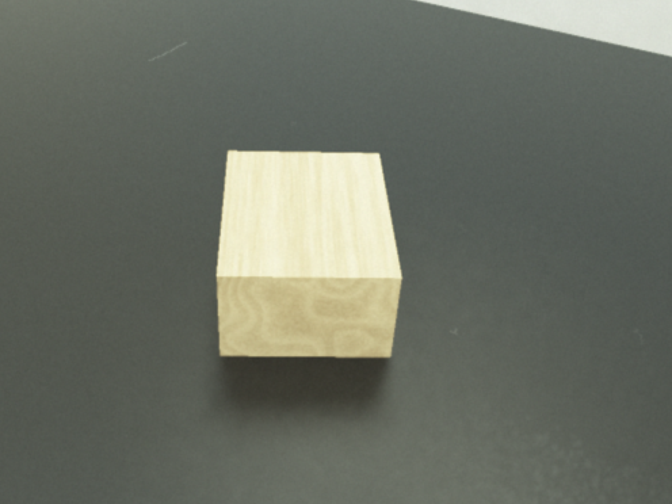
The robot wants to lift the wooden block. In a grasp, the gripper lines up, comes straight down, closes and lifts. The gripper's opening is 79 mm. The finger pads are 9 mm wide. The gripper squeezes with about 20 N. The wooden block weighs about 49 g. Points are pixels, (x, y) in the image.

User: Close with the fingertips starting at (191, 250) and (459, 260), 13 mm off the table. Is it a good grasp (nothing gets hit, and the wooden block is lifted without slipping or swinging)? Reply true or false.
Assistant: true
